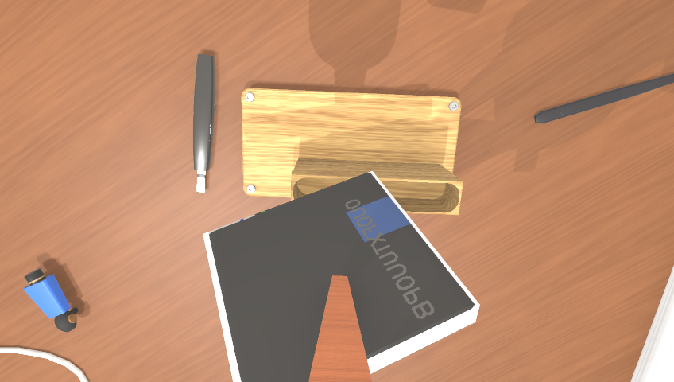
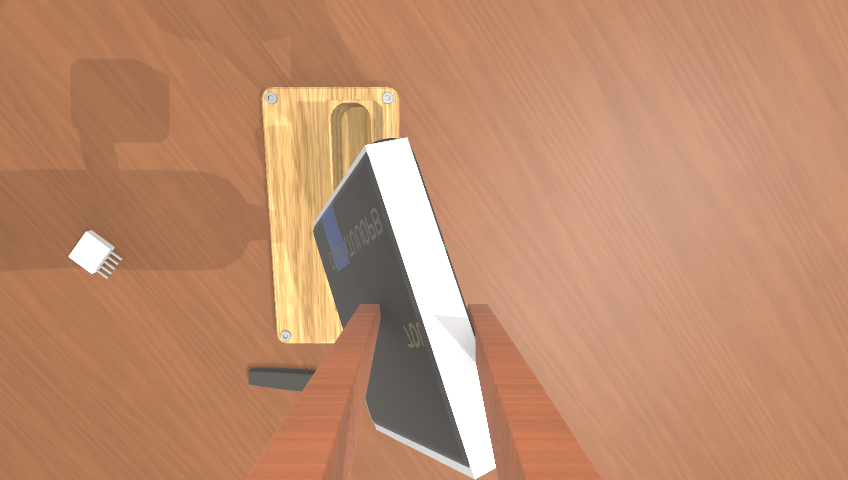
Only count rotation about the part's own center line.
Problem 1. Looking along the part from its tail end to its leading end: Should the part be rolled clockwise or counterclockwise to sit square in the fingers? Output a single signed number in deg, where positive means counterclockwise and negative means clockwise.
-19.8
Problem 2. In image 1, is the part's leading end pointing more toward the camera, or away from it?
Away
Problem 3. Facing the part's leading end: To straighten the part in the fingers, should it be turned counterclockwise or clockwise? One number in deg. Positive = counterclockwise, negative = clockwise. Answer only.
19.8
